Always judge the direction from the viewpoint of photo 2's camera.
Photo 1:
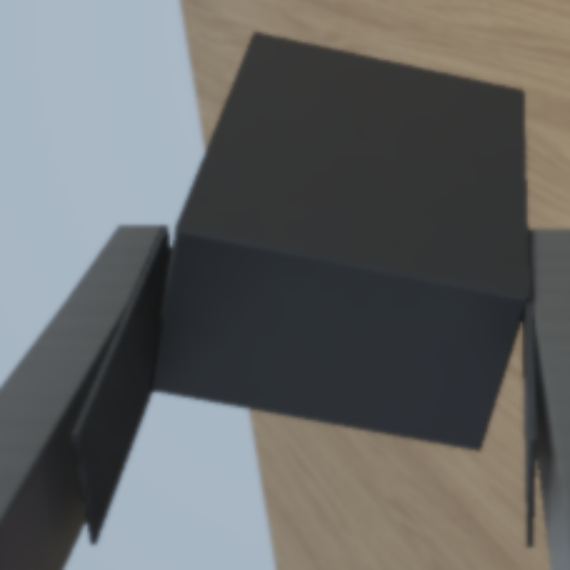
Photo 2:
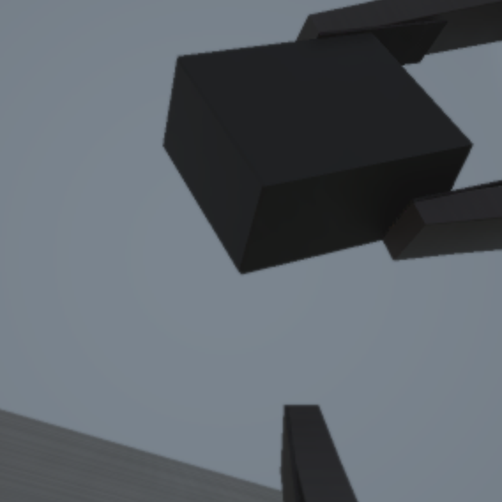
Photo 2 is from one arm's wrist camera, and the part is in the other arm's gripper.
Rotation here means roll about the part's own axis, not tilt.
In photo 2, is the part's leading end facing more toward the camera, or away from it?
toward
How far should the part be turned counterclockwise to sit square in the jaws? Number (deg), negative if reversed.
-13
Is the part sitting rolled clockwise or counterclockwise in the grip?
counterclockwise
